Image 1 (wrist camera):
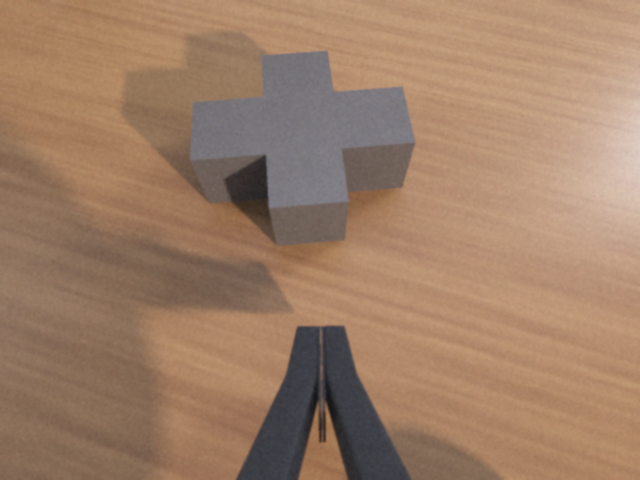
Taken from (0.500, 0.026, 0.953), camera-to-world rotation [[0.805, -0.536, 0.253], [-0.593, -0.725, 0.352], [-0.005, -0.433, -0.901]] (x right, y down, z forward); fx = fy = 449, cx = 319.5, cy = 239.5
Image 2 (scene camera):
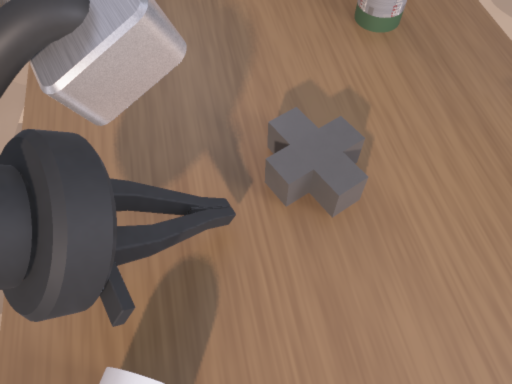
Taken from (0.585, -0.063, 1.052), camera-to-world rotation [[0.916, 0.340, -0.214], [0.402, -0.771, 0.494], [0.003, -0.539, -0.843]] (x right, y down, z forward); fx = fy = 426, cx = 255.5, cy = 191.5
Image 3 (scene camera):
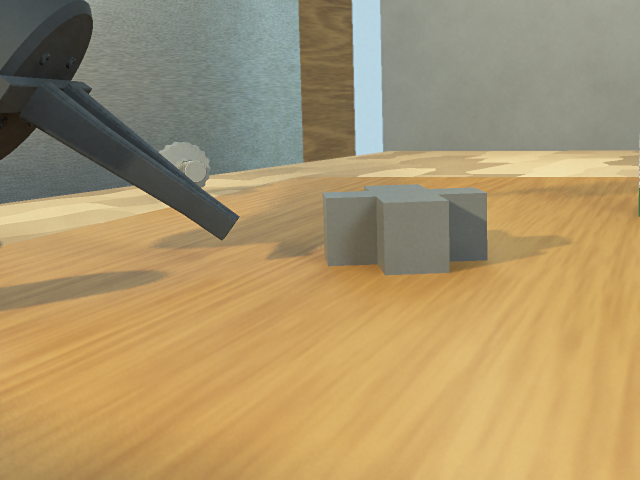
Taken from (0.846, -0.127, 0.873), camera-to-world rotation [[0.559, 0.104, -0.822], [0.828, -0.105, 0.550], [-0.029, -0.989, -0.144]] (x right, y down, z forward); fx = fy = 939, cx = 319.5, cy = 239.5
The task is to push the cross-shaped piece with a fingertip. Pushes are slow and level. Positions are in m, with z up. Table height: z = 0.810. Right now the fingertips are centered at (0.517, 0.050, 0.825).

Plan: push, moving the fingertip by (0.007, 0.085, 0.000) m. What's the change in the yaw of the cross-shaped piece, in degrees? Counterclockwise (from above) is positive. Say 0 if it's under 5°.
-39
